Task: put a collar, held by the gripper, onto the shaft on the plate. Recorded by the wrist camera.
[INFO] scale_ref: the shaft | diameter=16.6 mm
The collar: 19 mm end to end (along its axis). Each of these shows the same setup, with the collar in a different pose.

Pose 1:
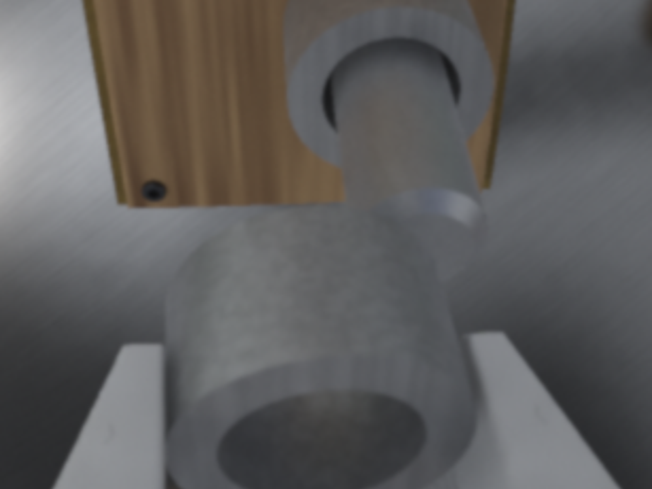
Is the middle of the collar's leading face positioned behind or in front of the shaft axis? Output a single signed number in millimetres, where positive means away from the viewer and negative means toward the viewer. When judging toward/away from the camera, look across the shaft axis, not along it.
-4.0

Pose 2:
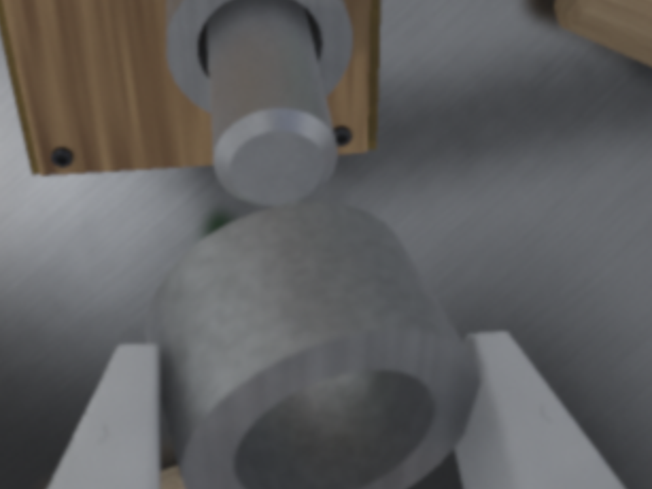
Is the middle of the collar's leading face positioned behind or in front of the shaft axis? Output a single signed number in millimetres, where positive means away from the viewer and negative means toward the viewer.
-2.3

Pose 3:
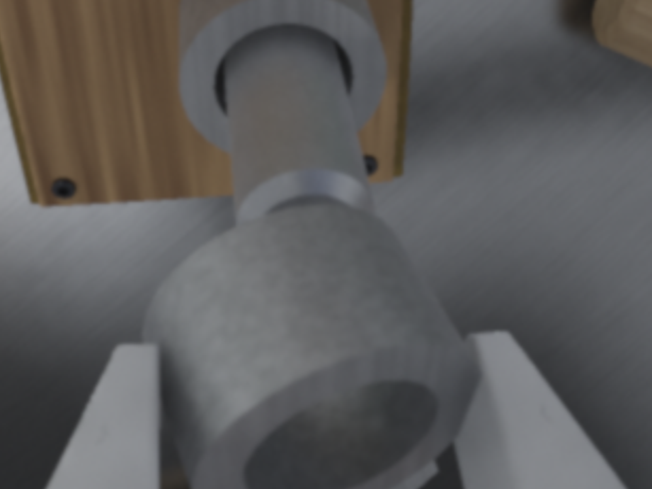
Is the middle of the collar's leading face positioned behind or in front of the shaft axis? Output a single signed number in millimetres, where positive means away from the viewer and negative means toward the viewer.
-1.2

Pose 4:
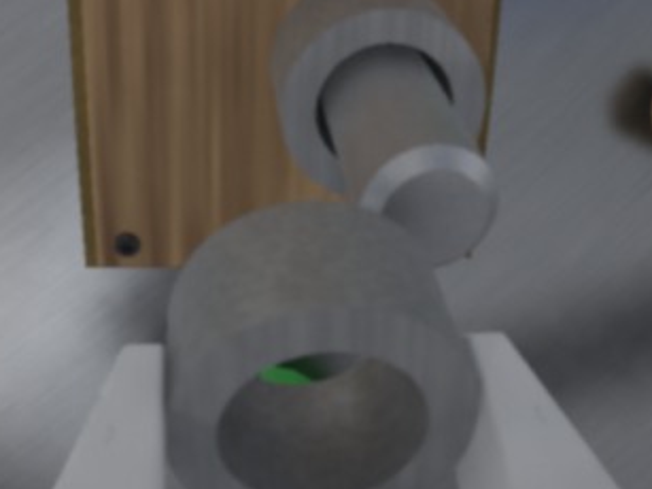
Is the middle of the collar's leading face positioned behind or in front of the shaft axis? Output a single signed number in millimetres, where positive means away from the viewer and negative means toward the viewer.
3.3

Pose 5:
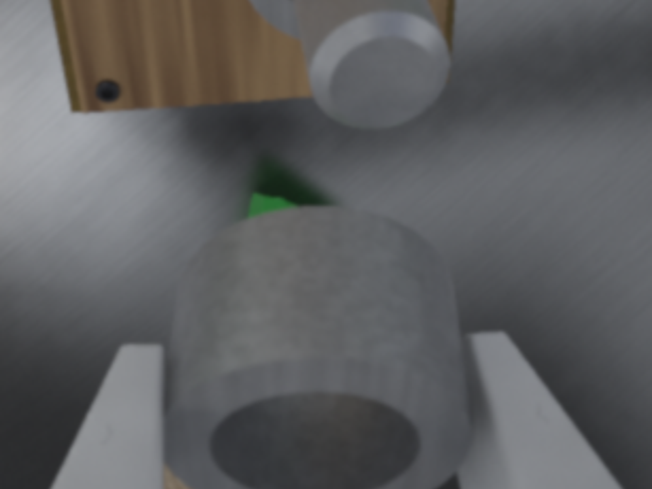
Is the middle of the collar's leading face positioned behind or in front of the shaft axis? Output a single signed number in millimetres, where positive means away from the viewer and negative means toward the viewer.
12.7

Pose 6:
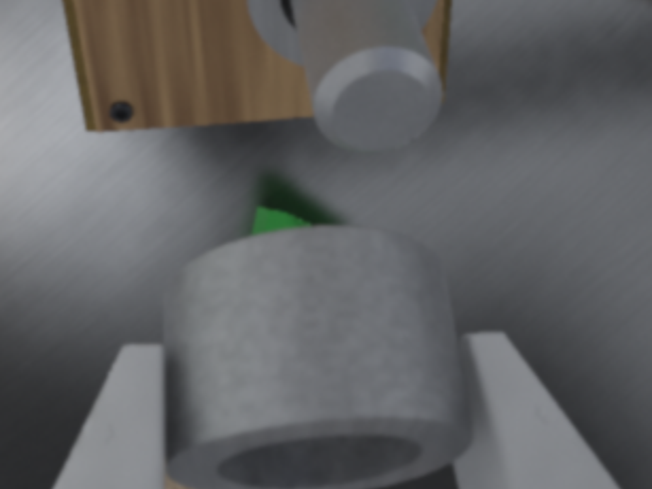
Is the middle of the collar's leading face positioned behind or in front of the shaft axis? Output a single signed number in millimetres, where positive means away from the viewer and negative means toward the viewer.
1.5

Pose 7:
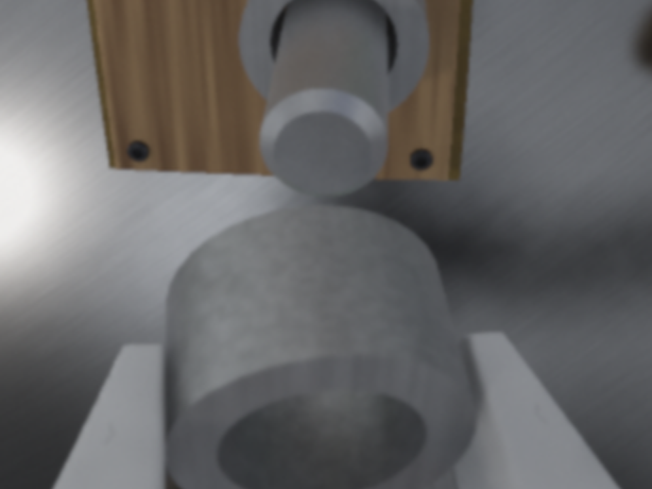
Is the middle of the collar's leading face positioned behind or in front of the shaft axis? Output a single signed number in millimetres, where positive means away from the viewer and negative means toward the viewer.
3.3

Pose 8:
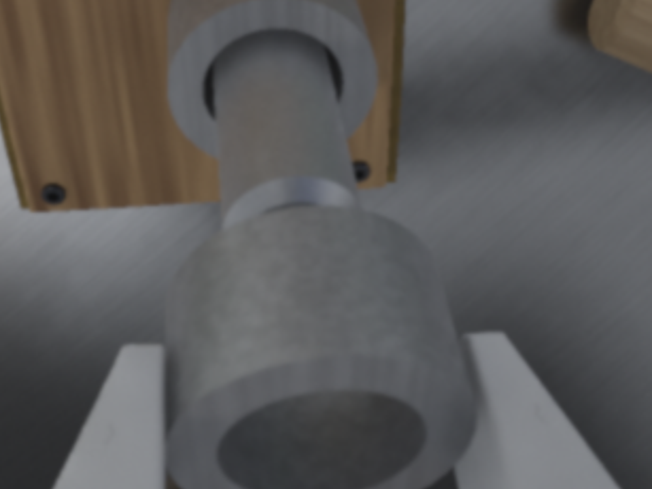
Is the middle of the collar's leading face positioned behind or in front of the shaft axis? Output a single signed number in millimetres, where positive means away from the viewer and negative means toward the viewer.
0.0
